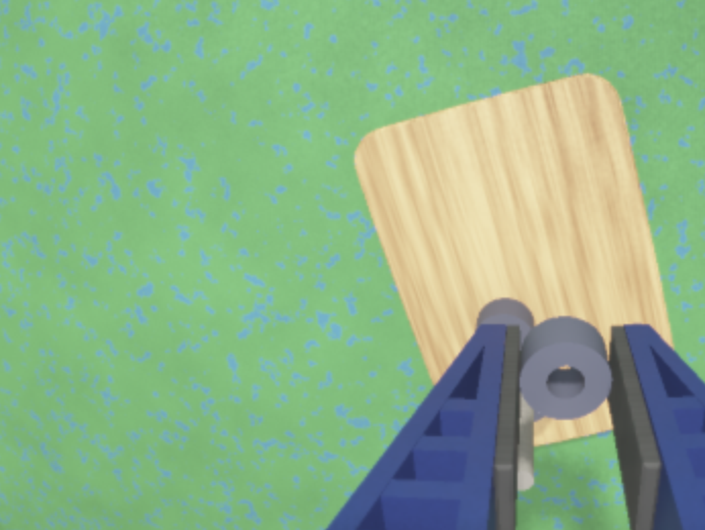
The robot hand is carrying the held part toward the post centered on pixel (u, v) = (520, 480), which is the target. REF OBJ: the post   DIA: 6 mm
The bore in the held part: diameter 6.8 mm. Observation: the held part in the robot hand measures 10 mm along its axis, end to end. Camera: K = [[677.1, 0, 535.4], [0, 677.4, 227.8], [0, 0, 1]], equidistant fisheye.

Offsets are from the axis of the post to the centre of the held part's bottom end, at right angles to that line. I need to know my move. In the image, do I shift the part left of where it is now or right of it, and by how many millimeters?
Left of it, 9.2 mm
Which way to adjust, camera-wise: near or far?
Far.
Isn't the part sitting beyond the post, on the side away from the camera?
No
